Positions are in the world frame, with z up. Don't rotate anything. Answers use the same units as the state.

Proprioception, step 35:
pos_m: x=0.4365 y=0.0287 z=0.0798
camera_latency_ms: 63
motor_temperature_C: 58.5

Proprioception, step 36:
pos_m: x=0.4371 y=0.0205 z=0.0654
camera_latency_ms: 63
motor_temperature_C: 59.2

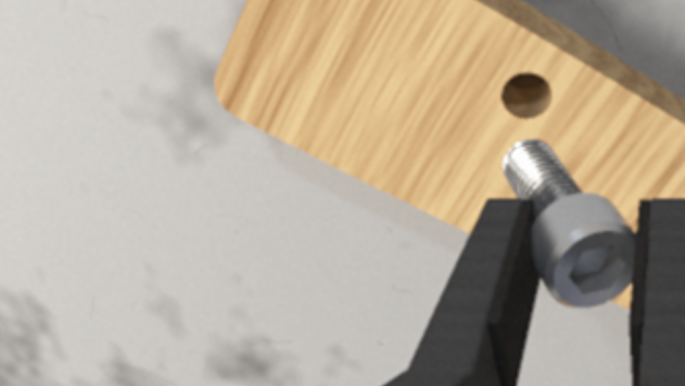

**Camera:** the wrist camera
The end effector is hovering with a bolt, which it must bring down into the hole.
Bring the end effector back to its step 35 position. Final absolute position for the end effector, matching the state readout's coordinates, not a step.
x=0.4365 y=0.0287 z=0.0798
